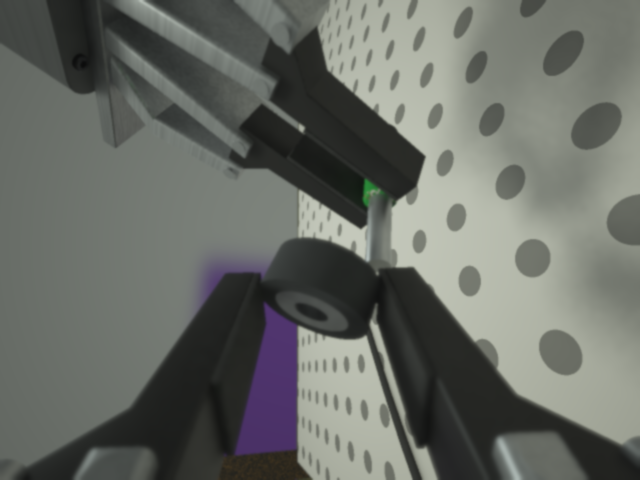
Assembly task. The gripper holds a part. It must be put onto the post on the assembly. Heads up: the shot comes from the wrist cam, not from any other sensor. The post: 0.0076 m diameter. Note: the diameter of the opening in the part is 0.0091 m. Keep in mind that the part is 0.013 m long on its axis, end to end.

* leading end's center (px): (328, 270)
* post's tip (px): (377, 266)
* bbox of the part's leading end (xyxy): [279, 234, 381, 298]
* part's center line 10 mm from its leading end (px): (315, 302)
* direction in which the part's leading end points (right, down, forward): [0.36, -0.77, 0.53]
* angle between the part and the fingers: 40°
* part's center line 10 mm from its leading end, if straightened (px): (323, 305)
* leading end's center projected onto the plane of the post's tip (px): (331, 251)
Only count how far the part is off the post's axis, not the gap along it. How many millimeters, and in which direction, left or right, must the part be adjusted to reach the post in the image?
13.3 mm, right
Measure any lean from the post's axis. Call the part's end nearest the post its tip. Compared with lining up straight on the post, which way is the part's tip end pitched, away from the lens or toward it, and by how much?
Away from the lens, 2°
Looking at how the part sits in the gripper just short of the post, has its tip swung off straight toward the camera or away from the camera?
Its tip has swung 2° away from the camera.
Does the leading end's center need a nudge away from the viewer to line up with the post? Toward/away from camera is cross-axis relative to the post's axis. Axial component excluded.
yes
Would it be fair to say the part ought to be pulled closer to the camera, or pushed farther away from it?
pushed
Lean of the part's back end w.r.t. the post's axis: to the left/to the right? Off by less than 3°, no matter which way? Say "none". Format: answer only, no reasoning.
left
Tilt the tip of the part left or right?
Left
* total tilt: 13°
